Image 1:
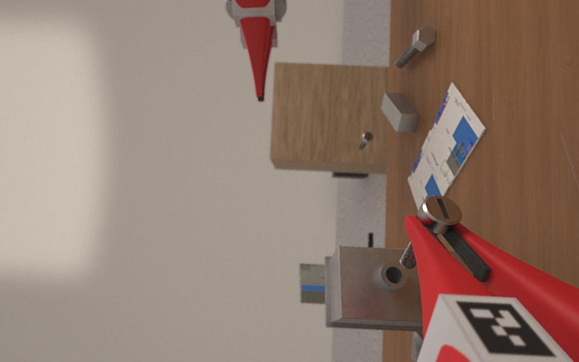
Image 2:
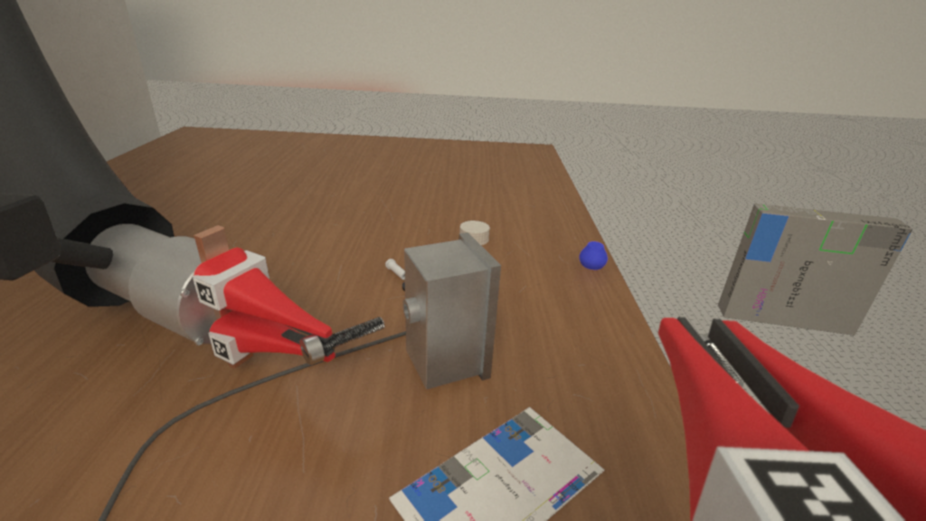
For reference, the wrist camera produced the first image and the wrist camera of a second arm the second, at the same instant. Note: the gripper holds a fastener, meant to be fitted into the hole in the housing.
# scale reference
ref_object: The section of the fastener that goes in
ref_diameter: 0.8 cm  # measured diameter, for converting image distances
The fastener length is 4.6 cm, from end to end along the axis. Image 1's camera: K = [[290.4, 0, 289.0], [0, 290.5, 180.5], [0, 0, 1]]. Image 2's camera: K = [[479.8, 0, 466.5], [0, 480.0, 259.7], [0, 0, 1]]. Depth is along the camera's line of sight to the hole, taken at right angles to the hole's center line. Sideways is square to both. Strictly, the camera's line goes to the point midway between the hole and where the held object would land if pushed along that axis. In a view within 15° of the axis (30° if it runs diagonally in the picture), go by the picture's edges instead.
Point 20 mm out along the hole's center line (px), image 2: (373, 318)
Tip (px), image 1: (407, 262)
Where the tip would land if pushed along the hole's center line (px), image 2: (408, 317)
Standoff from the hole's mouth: 1.63 cm
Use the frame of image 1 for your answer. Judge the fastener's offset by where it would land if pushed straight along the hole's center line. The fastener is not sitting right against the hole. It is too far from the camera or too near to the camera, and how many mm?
Too far from the camera, by 3.3 mm.
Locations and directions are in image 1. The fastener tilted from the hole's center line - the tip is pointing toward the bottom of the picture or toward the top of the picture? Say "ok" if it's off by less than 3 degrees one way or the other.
Down
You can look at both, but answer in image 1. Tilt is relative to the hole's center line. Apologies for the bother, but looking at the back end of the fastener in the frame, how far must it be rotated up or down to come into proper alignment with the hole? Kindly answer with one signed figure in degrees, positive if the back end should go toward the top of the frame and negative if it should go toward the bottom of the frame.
-13°
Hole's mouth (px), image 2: (406, 311)
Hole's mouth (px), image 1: (394, 274)
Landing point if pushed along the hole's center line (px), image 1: (396, 269)
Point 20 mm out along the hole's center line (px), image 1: (407, 267)
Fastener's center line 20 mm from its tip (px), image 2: (350, 334)
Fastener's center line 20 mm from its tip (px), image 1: (420, 242)
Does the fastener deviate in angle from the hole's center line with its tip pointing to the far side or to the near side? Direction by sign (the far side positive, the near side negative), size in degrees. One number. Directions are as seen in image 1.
-7
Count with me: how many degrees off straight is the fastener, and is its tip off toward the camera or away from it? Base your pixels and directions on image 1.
7 degrees, toward the camera.
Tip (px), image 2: (381, 322)
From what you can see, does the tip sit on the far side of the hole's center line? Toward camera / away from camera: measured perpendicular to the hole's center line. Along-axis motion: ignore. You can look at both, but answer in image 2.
No
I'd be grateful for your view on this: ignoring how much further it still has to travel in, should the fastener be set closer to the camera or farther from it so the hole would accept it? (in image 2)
farther
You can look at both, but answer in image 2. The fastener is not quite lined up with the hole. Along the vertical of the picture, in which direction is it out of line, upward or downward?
Downward
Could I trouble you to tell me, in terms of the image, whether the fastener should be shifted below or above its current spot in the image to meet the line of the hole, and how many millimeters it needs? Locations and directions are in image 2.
Above, 3.5 mm
